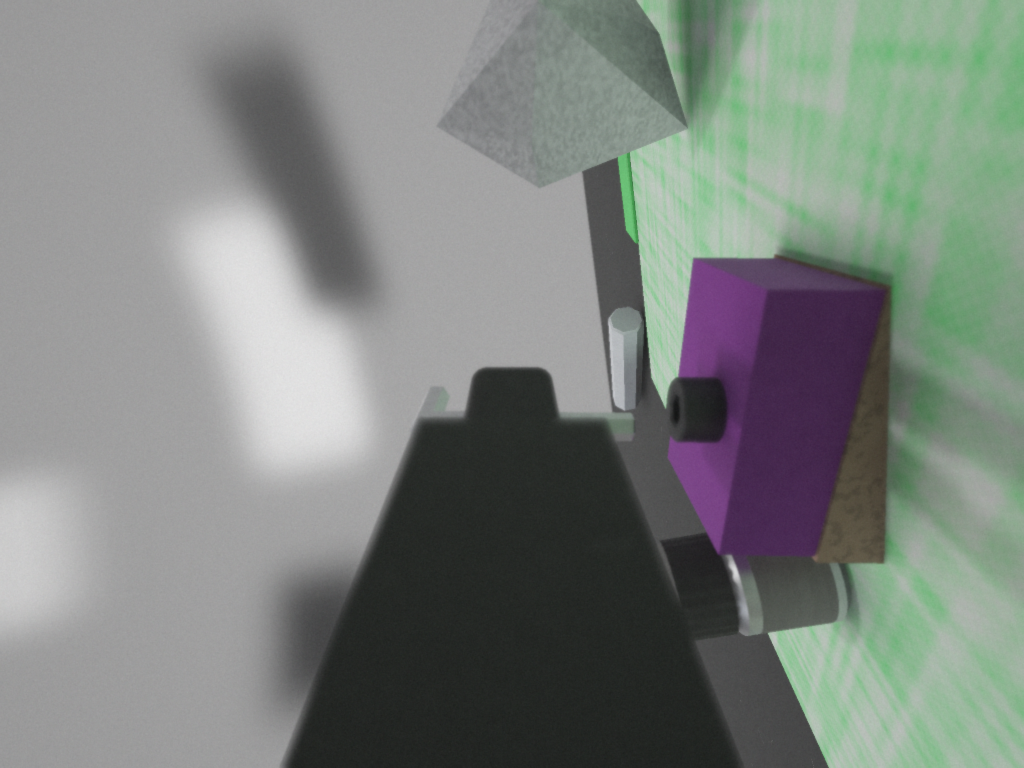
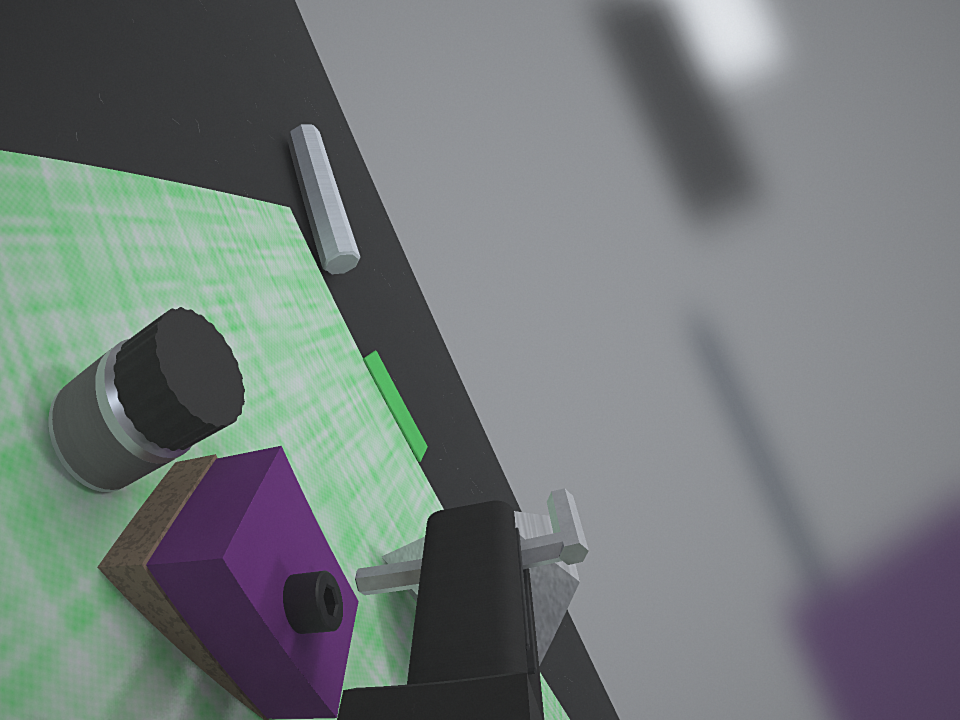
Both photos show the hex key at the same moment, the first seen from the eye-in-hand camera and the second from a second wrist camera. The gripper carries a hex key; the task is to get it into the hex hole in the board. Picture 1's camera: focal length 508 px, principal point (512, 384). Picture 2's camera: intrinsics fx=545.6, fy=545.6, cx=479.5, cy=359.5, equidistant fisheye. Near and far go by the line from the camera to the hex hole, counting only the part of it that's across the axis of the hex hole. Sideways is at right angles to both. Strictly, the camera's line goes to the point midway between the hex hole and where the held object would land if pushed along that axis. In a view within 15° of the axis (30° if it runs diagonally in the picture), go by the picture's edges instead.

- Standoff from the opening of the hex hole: 7.9 mm
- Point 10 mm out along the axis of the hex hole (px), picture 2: (376, 595)
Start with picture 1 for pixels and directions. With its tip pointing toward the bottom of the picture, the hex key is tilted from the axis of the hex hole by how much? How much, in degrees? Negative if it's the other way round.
0
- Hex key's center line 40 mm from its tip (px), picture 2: (562, 546)
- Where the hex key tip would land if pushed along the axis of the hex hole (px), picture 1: (672, 427)
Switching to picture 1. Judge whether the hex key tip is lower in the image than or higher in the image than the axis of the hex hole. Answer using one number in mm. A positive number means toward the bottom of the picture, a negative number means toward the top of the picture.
3.6
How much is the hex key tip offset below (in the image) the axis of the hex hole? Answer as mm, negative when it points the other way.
3.6
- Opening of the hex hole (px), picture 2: (331, 600)
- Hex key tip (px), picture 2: (359, 582)
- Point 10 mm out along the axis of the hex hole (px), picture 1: (623, 409)
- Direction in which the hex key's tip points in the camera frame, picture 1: [1.00, 0.01, -0.02]
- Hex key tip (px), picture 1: (632, 426)
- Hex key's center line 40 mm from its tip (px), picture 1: (434, 424)
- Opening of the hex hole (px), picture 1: (674, 409)
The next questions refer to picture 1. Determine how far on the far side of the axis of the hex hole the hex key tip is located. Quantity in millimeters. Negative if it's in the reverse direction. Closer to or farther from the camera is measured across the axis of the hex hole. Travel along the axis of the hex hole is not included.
1.9
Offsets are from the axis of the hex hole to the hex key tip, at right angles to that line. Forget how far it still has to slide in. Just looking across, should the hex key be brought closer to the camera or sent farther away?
closer
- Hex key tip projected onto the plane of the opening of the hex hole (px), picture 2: (323, 586)
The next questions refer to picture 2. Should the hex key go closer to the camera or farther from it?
Farther
